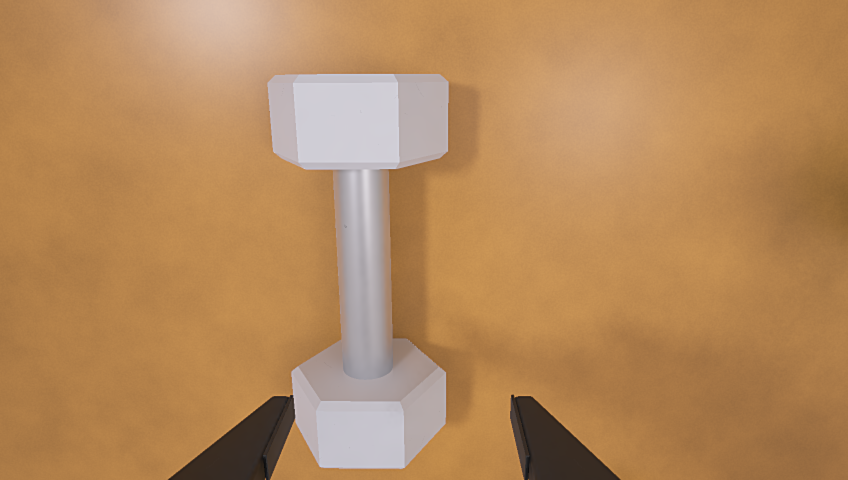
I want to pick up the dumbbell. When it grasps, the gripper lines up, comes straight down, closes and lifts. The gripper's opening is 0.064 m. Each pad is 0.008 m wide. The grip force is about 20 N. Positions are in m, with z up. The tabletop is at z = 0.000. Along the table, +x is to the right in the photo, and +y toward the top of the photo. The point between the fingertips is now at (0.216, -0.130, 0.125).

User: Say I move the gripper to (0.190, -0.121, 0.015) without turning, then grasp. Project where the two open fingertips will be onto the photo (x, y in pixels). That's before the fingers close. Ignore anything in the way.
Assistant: (295, 258) and (427, 257)

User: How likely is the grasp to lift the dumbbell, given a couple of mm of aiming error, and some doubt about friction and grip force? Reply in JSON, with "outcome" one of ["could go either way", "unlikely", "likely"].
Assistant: {"outcome": "likely"}

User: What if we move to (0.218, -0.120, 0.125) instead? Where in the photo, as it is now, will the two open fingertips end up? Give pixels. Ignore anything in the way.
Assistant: (301, 376) and (521, 375)

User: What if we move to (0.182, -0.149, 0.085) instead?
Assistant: (236, 388) and (405, 388)

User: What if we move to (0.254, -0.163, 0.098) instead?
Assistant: (425, 444) and (604, 444)

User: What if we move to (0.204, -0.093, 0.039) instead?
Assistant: (310, 214) and (459, 213)
